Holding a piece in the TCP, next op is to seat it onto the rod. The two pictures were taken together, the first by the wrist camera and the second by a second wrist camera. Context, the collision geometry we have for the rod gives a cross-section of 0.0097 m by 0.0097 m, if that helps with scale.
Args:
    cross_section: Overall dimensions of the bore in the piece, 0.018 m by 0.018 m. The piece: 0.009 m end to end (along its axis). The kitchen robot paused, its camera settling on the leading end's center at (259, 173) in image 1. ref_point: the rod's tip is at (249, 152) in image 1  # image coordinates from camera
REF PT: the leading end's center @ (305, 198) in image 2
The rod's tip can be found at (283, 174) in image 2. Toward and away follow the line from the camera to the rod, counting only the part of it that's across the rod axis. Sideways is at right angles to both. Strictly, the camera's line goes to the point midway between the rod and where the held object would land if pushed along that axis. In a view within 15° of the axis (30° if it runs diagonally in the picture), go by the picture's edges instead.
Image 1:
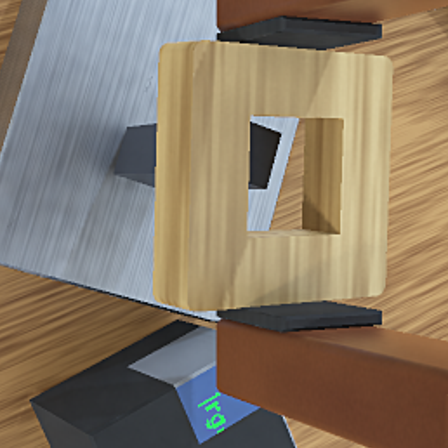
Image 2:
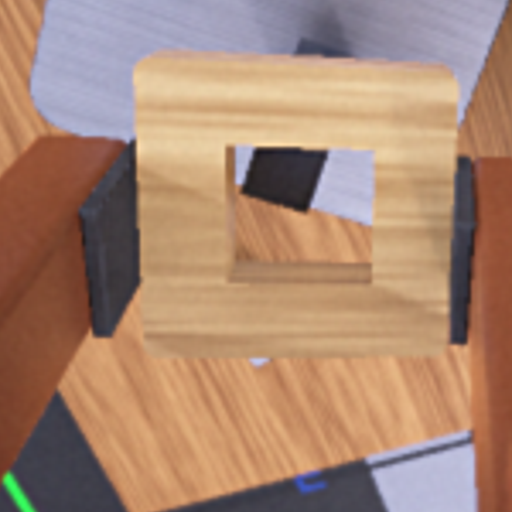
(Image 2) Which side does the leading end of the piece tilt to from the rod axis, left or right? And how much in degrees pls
0°
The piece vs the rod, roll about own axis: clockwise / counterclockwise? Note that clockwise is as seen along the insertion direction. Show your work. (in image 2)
Across its leading end, its midline runs from (154, 194) to (447, 201)
Matched to the rod, that would run from (159, 152) to (439, 240)
So it's rolled about 17° counterclockwise
=> counterclockwise
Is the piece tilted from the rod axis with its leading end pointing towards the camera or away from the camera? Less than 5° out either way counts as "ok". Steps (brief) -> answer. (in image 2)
If it were straight, the piece would be seen about 26° from end-on
It's seen about 15° from end-on
Its back end leans 26 - 15 = 11° towards the camera, so its leading end points away from the camera
=> away
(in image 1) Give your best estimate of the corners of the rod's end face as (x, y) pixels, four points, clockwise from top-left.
(231, 114), (282, 133), (266, 189), (215, 171)
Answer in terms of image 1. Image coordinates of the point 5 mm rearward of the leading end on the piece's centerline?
(278, 175)
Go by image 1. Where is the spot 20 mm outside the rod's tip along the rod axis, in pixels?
(310, 148)
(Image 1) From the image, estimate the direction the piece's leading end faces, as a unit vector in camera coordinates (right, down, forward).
[-0.63, -0.05, 0.78]
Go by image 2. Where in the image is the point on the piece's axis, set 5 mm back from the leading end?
(302, 208)
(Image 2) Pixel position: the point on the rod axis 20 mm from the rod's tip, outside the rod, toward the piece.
(260, 240)
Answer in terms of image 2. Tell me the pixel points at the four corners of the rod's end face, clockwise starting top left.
(258, 133), (328, 155), (307, 215), (239, 193)
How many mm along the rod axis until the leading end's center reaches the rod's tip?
5.4 mm
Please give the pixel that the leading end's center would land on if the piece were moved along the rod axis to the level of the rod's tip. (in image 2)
(309, 182)
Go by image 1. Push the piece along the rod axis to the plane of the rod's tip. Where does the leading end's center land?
(243, 173)
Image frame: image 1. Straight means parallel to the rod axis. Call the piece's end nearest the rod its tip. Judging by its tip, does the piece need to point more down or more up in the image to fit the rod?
down
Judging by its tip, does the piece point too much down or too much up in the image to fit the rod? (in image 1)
up
